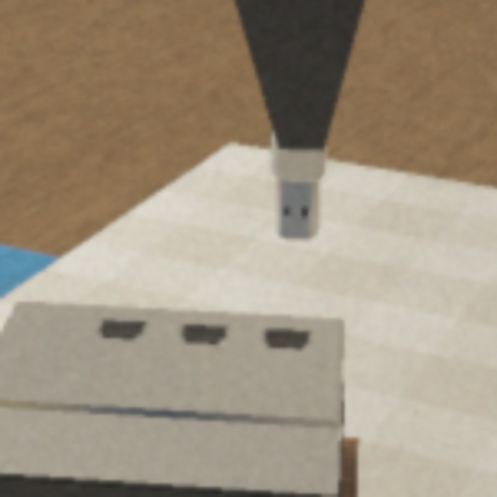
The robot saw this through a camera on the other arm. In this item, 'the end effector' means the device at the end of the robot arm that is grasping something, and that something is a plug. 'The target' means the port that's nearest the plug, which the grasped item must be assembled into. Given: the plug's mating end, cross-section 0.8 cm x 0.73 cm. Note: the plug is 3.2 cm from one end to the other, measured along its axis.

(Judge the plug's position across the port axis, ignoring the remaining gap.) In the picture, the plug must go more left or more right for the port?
More left
